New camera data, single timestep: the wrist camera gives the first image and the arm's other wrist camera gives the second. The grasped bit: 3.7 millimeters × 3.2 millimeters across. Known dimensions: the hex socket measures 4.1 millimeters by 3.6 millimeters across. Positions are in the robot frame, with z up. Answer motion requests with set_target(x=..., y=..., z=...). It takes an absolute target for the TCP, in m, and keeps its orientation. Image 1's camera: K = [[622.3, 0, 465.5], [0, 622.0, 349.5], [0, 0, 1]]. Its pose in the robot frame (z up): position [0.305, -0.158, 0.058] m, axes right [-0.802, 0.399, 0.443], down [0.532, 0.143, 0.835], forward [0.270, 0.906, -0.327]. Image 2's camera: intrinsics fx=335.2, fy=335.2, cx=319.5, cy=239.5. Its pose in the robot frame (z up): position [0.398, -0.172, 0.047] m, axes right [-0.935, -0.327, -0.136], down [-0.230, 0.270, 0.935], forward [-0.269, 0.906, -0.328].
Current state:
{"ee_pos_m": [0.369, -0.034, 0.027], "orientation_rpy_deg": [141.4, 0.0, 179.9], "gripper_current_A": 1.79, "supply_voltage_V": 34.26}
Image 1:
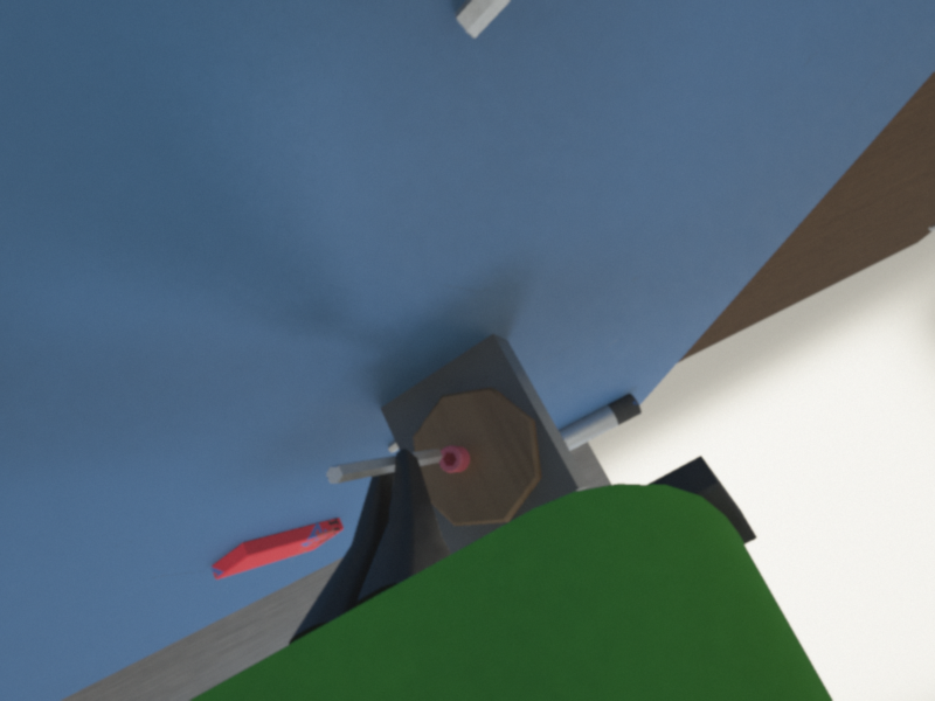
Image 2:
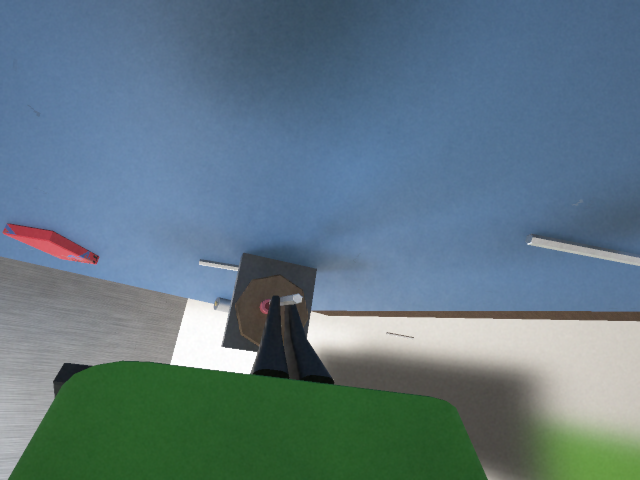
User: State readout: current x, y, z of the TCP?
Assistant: [0.369, -0.034, 0.027]
